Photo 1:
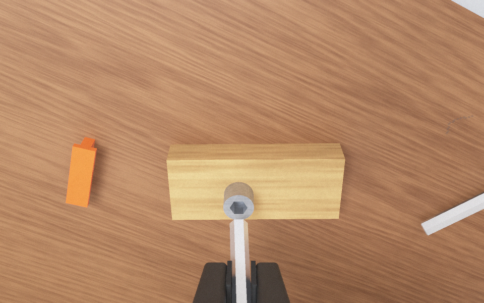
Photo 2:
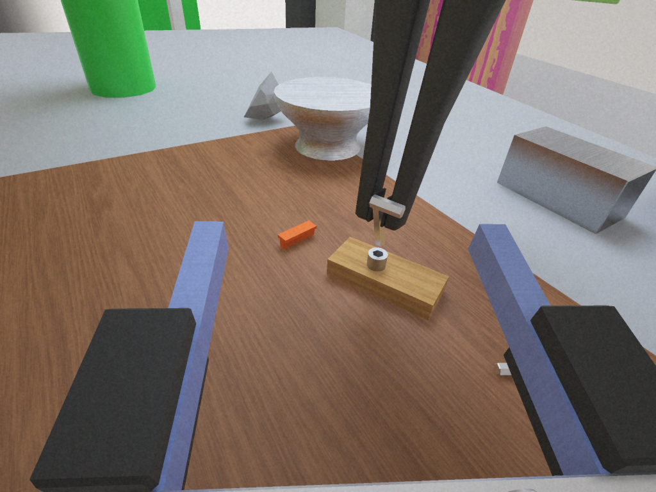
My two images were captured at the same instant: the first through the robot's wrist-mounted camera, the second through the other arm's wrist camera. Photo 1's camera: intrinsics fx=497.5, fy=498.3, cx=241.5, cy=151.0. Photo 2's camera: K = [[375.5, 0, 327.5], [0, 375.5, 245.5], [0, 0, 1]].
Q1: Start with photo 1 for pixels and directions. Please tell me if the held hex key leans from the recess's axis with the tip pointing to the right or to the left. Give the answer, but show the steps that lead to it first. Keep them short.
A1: Tip at (238, 222)
20 mm back along its center line: (240, 280)
If it were straight, that would be at (238, 264)
The difference has a component of 2.7 px to the right
At about 3.34 px/mm, that's 2.7 / 3.34 = 0.8 mm
Its back end leans asin(0.8 / 20) = 2° that way, so its tip points to the left
=> left
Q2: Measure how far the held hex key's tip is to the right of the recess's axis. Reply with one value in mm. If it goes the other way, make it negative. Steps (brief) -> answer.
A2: Tip at (238, 222), recess at (238, 207)
Gap along the axis ≈ 8.0 mm
Pushed straight in, it lands at (238, 207)
Its miss has a component of 0.2 px to the right
Scale that way ≈ 2.92 px/mm
Offset = 0.2 / 2.92 = 0.1 mm
=> 0.1
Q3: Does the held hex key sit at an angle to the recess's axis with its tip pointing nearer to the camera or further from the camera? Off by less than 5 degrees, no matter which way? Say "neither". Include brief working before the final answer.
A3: Tip at (238, 222)
20 mm back along its center line: (240, 280)
If it were straight, that would be at (238, 264)
The difference has a component of 20.1 px further from the camera
At about 2.5 px/mm, that's 20.1 / 2.5 = 8.0 mm
Its back end leans asin(8.0 / 20) = 24° that way, so its tip points nearer to the camera
=> nearer
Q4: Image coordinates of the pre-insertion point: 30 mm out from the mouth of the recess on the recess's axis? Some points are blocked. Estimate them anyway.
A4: (237, 269)
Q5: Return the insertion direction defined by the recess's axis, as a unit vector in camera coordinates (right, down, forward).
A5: [0.00, -0.50, 0.87]
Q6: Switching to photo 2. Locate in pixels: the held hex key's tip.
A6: (380, 241)
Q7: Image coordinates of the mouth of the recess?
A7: (378, 253)
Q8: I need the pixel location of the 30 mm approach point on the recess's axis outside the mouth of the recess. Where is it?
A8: (385, 206)
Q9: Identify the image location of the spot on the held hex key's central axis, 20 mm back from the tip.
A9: (379, 220)
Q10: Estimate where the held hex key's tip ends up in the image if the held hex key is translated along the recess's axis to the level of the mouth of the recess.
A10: (378, 253)
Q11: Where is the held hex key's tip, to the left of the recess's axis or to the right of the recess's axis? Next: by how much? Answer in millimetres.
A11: 0.1 mm right
